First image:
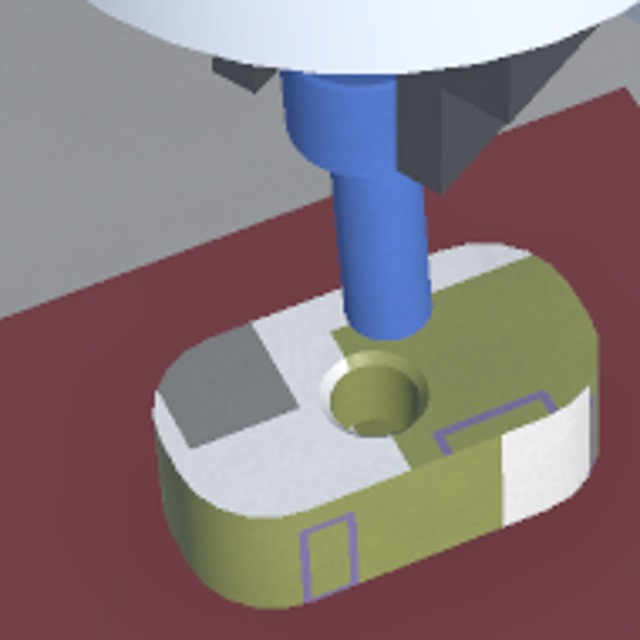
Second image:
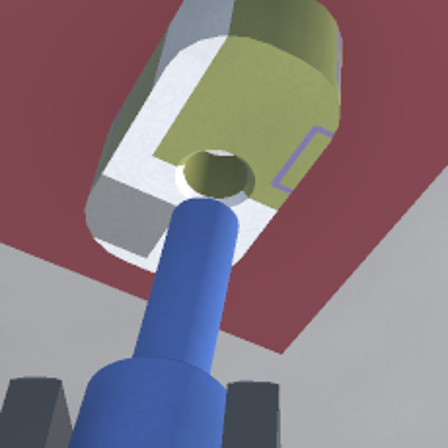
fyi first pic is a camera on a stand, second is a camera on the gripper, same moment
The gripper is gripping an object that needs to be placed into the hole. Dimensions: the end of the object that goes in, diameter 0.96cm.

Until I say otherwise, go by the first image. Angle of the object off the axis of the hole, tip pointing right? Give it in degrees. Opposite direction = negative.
2
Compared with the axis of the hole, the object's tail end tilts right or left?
Left
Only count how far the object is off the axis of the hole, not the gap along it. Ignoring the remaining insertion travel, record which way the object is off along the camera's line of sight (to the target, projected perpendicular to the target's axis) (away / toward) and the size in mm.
Away, 2 mm
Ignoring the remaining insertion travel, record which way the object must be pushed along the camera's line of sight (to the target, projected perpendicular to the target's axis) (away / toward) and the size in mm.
Toward, 2 mm
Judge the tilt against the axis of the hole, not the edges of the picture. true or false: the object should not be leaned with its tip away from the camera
false
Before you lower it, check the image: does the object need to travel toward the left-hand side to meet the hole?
Yes
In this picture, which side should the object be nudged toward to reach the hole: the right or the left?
It should be nudged toward the left.
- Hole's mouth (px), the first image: (374, 394)
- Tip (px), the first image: (388, 307)
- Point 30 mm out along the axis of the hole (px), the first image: (365, 219)
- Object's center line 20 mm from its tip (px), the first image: (377, 183)
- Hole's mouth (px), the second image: (215, 179)
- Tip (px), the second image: (205, 222)
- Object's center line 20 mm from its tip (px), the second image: (178, 335)
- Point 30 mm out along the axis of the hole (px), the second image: (188, 337)
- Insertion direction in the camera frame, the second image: [0.05, -0.58, 0.81]
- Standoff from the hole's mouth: 12 mm
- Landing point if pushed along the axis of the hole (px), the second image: (215, 164)
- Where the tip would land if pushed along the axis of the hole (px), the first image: (391, 377)
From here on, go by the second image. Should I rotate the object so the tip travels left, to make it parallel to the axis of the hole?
Yes
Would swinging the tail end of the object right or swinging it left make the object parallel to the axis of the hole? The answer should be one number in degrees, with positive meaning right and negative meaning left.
3
